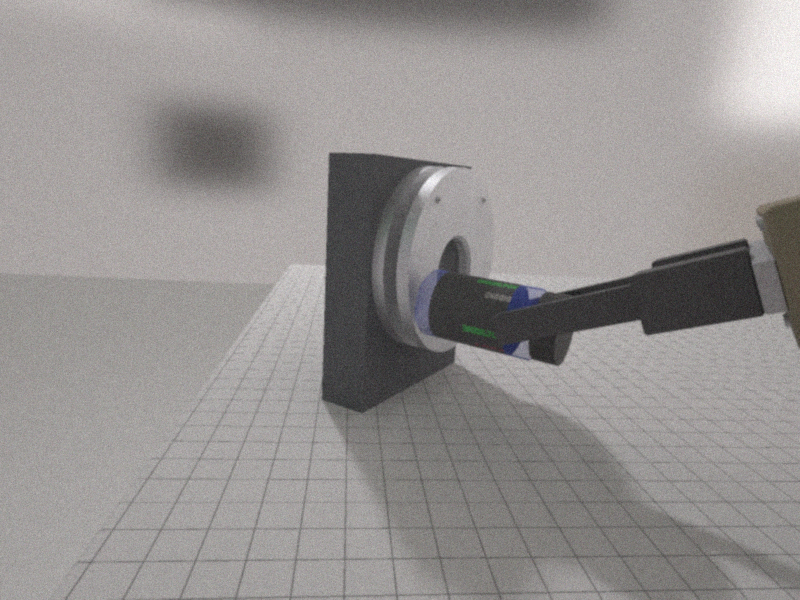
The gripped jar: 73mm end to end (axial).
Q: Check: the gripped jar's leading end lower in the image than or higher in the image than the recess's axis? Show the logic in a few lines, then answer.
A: Leading end at (429, 301), recess at (454, 272)
Gap along the axis ≈ 8.1 mm
Pushed straight in, it lands at (416, 299)
Its miss has a component of 32.6 px toward the bottom of the picture
Scale that way ≈ 1.74 px/mm
Offset = 32.6 / 1.74 = 18.7 mm
Answer: Lower
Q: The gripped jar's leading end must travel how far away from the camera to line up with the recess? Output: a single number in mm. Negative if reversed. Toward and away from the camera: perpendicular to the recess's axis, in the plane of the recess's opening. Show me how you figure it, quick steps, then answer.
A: Leading end at (429, 301), recess at (454, 272)
Gap along the axis ≈ 8.1 mm
Pushed straight in, it lands at (416, 299)
Its miss has a component of 32.6 px nearer to the camera
Scale that way ≈ 0.8 px/mm
Offset = 32.6 / 0.8 = 40.8 mm
Answer: 40.8
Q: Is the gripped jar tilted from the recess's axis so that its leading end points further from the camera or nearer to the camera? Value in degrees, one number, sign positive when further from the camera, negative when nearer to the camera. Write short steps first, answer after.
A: If it were straight, the gripped jar would be seen about 62° from end-on
It's seen about 63° from end-on
Its back end leans 63 - 62 = 1° further from the camera, so its leading end points nearer to the camera
Answer: -1
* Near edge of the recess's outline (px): (439, 268)
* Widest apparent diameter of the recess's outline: 68 px
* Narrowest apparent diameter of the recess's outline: 29 px
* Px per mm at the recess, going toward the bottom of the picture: 1.6
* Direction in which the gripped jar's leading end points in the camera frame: [-0.84, -0.19, 0.51]
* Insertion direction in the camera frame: [-0.84, -0.17, 0.52]
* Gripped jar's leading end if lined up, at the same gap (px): (466, 274)
